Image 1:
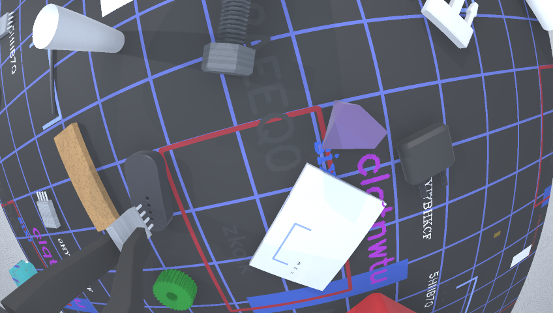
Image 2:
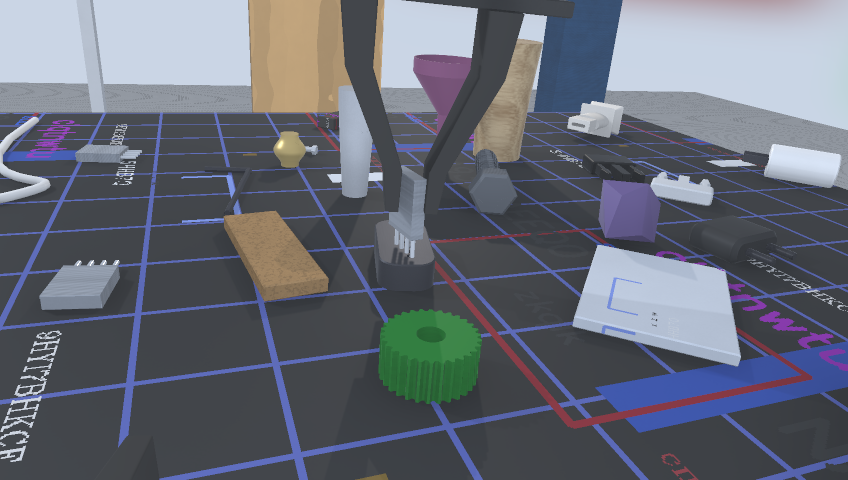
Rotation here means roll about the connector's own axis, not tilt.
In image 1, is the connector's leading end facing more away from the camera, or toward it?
away

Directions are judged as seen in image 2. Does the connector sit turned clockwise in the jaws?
no

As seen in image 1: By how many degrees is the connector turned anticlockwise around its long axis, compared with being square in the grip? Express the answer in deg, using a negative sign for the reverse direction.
22

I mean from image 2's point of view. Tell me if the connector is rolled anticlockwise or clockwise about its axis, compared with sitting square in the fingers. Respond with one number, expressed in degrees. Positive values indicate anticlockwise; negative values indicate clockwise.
22

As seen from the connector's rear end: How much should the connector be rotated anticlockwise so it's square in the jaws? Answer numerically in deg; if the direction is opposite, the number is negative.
-22
